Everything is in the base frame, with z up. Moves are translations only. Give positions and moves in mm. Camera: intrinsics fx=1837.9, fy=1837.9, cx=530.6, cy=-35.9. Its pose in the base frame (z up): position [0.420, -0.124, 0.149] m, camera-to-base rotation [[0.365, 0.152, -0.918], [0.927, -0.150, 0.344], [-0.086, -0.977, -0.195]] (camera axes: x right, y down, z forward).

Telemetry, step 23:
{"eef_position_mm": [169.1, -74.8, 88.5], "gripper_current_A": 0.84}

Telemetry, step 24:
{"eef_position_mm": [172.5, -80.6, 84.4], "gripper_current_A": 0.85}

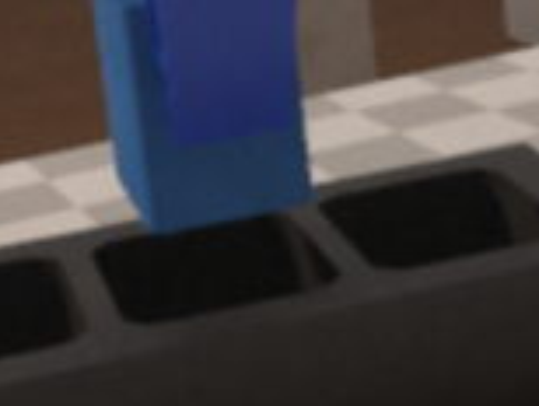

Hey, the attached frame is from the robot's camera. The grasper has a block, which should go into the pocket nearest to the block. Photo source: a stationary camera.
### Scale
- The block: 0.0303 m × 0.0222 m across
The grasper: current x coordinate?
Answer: 172.5
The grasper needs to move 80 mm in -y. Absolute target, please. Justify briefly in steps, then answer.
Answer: Now at [172.5, -80.6, 84.4]
Move by [0.0, -80.0, 0.0]
x: 172.5 + 0.0 = 172.5
y: -80.6 - 80.0 = -160.6
z: 84.4 + 0.0 = 84.4
Answer: [172.5, -160.6, 84.4]
